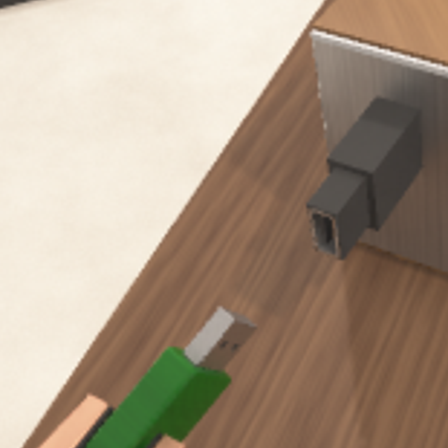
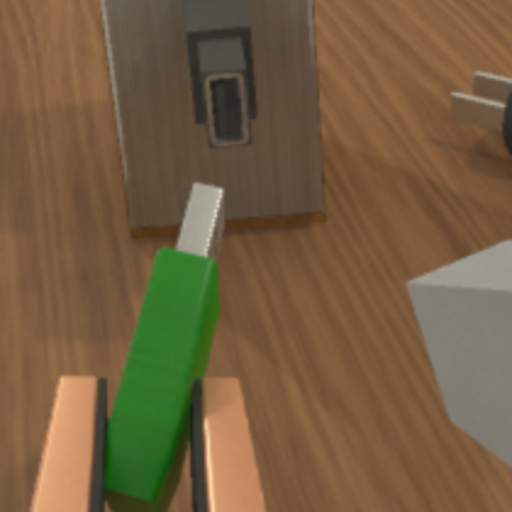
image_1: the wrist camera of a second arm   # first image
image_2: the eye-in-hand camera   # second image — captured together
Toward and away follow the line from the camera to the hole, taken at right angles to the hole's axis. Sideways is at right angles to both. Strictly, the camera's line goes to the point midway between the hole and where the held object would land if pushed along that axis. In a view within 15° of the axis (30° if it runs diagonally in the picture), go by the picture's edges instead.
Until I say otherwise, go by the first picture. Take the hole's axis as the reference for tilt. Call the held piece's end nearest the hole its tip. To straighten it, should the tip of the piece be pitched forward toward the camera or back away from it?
The tip should be pitched back away from the camera.

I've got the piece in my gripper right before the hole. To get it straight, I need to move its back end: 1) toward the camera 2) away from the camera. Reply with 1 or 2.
1

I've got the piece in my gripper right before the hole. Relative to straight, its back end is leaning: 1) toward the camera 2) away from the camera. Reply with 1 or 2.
2

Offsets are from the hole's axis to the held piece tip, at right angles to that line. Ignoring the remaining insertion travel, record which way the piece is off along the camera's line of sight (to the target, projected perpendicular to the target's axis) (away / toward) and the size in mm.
Away, 2 mm

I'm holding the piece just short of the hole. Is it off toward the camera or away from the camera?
It's off away from the camera.

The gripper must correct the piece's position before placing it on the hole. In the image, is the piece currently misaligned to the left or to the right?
To the left

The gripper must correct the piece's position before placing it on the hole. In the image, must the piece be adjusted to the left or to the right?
To the right

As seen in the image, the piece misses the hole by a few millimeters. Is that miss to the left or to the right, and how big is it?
To the left, 4 mm

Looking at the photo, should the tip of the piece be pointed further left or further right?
It should be pointed further left.
